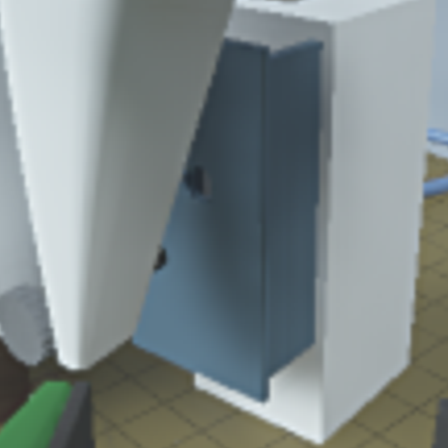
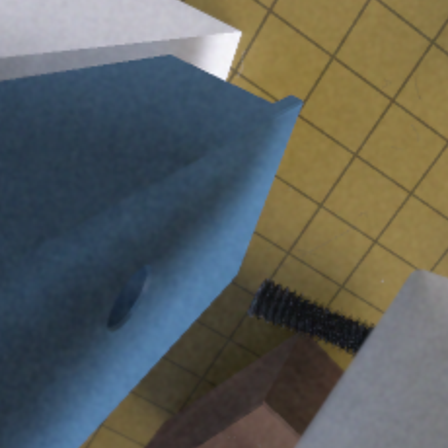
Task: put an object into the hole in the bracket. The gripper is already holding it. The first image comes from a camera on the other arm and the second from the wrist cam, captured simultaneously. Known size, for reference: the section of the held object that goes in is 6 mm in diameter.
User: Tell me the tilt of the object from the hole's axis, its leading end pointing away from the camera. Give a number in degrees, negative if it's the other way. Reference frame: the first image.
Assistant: 0.0

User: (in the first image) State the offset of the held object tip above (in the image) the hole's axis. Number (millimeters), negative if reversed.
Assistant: -9.2

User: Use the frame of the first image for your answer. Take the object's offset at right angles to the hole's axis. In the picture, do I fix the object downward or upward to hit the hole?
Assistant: Fix it upward in the picture.

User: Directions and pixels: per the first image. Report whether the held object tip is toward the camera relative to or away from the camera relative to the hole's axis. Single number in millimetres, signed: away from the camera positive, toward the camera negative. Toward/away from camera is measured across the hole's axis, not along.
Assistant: 8.2

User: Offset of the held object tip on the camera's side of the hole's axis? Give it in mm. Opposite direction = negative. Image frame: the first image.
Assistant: -8.2
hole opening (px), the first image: (197, 184)
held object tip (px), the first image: (157, 254)
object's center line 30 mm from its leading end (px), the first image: (48, 313)
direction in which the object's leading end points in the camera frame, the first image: [0.59, -0.33, 0.74]
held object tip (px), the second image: (257, 296)
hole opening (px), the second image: (131, 298)
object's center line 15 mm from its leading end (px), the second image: (356, 337)
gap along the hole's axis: 11.2 mm
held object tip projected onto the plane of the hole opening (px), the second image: (179, 264)
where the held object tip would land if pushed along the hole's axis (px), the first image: (193, 235)

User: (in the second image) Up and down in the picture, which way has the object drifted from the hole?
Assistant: Up

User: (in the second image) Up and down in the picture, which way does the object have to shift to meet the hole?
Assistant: Down
